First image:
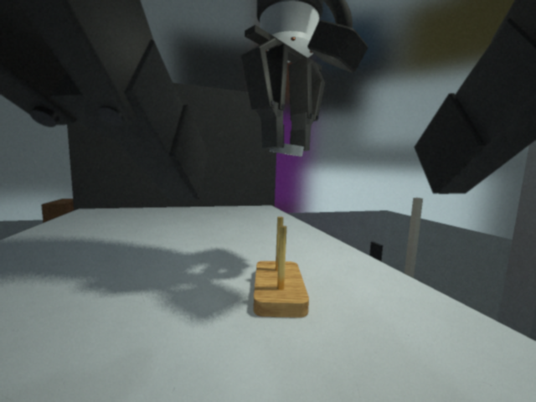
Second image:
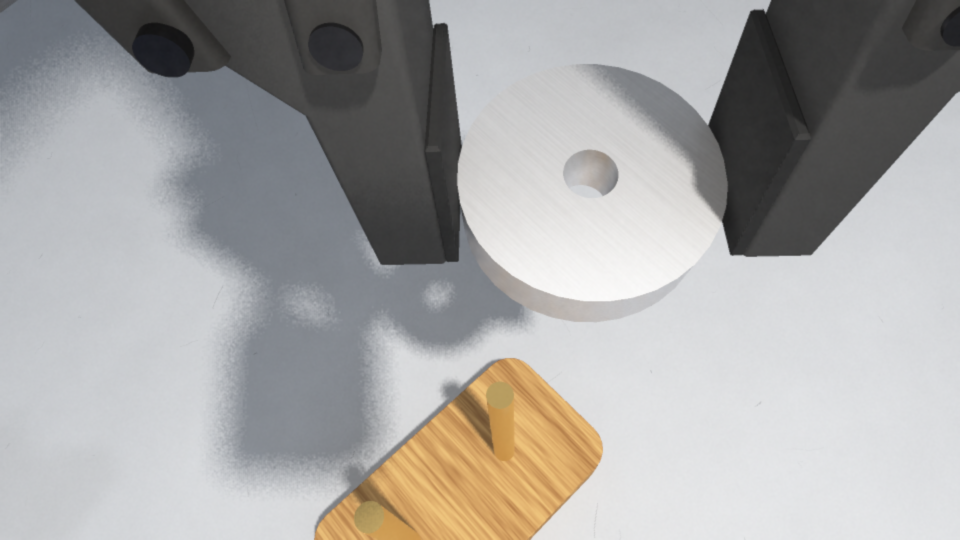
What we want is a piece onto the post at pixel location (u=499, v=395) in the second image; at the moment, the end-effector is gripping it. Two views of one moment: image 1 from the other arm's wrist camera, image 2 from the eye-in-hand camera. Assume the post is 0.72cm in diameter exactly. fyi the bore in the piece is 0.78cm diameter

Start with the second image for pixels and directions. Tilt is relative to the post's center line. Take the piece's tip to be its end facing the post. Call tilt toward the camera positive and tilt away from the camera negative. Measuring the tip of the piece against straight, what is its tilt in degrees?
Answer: -9°
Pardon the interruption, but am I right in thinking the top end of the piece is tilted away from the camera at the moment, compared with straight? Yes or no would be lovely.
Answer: No
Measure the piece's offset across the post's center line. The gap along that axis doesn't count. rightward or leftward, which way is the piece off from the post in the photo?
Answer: rightward
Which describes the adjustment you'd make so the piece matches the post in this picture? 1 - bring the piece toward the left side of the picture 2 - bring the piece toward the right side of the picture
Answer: 1
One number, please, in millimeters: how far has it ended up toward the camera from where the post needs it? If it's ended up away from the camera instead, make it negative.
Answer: -9.1 mm
